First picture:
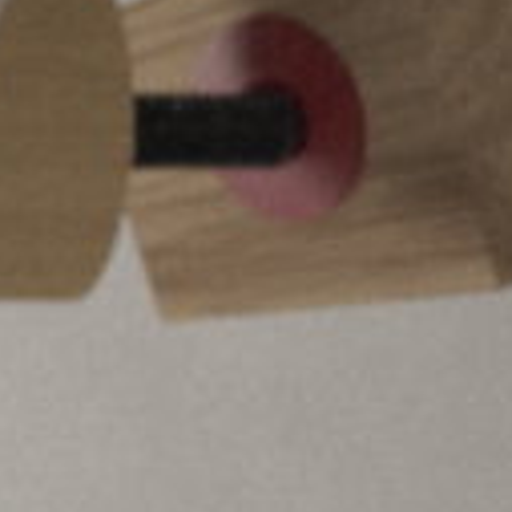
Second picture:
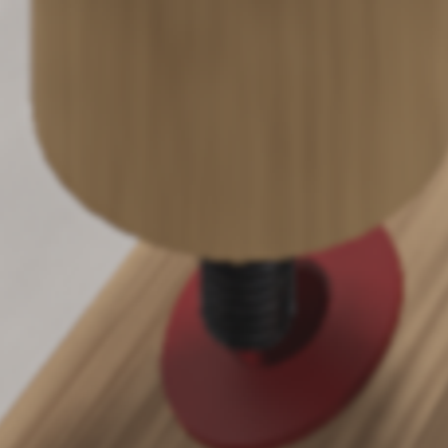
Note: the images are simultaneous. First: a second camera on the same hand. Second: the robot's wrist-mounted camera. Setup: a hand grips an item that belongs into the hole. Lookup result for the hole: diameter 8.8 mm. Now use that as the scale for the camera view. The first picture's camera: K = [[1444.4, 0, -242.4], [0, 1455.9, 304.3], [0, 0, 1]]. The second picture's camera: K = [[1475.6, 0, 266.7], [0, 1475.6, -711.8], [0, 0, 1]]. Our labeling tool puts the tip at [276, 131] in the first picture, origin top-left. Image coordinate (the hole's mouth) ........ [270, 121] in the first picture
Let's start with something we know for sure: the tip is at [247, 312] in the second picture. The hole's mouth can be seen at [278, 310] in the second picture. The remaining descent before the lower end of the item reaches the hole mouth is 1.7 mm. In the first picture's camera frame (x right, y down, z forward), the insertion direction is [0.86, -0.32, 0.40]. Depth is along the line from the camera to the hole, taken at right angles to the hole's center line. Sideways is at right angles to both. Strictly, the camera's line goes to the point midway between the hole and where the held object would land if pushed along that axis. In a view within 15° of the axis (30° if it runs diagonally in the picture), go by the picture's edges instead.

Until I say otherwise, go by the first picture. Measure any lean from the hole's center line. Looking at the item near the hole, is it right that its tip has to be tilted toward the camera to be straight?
No
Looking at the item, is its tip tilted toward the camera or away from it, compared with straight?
toward
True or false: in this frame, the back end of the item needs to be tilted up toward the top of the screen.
False
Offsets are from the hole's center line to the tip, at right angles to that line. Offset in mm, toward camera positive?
2 mm
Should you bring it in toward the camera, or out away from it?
Out away from it
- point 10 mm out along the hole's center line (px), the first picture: [199, 148]
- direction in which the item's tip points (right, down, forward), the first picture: [0.99, -0.01, 0.13]
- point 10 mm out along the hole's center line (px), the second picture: [227, 216]
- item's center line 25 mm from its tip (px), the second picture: [246, 46]
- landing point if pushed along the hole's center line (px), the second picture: [255, 327]
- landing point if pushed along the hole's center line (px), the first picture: [287, 127]
